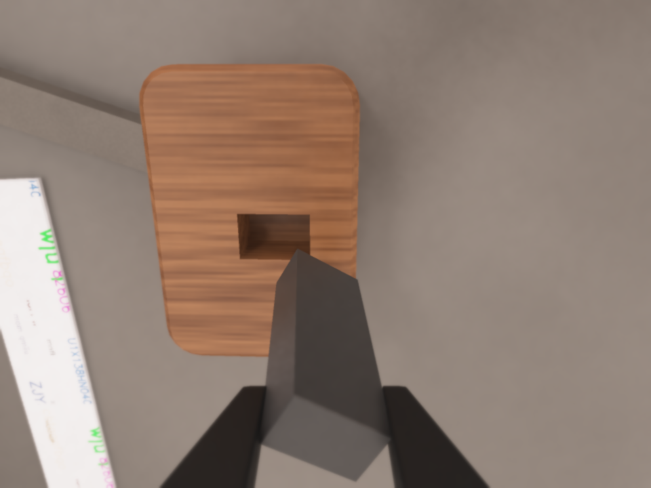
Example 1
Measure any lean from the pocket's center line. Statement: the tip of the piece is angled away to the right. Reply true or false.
false

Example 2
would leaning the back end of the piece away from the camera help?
no

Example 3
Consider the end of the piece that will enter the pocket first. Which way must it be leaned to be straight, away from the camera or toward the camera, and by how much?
Away from the camera, 3°

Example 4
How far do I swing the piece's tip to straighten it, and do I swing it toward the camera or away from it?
3°, away from the camera

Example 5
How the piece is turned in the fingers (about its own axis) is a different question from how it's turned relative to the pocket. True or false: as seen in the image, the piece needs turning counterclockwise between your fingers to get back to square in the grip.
True

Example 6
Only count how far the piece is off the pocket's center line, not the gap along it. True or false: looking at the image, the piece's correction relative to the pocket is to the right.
False

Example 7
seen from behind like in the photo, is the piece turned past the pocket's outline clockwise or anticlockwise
clockwise

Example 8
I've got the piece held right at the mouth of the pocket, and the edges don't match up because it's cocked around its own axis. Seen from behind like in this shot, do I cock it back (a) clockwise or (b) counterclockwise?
b

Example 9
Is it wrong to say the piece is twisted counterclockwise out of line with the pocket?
Yes

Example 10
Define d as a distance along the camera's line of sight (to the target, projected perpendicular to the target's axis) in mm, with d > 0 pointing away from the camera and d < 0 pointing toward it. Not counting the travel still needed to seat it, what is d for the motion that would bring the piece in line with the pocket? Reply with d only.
-3.1

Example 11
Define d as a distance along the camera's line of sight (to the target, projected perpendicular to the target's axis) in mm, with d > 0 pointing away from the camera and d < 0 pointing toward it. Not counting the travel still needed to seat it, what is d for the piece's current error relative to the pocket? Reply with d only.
3.1

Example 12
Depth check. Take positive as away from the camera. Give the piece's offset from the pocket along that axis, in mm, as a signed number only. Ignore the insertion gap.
+3.1
